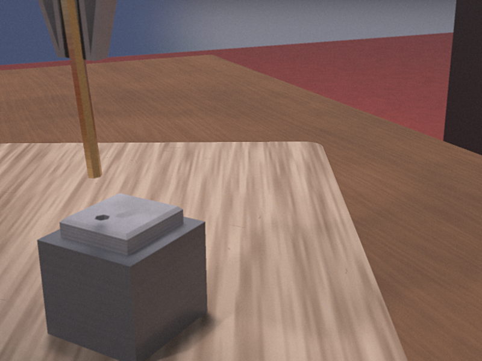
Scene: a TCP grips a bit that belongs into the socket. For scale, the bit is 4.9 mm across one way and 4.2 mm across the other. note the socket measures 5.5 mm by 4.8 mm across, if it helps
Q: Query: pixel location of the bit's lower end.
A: (95, 176)
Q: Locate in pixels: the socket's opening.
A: (102, 217)
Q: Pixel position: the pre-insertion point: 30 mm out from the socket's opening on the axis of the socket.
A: (95, 134)
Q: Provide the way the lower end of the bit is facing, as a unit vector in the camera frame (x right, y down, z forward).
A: [0.08, 0.95, 0.31]
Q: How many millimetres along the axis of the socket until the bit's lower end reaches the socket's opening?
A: 15.9 mm
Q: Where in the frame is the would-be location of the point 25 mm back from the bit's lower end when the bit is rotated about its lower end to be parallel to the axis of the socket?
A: (89, 103)
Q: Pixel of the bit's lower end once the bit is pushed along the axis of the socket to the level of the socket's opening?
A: (99, 220)
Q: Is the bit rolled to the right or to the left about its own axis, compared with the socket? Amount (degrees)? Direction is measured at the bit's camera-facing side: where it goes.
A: Can't tell exactly from this view: probably between 22° left and 10° right. I'd look again from closer, or from another side.
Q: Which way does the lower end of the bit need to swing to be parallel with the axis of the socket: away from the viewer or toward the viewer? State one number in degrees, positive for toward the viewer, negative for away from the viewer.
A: -2
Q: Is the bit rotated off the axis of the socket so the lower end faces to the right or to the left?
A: Right
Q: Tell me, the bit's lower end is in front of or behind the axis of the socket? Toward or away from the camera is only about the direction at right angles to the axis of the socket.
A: In front
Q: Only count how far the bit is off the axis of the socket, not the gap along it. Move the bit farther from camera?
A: Yes
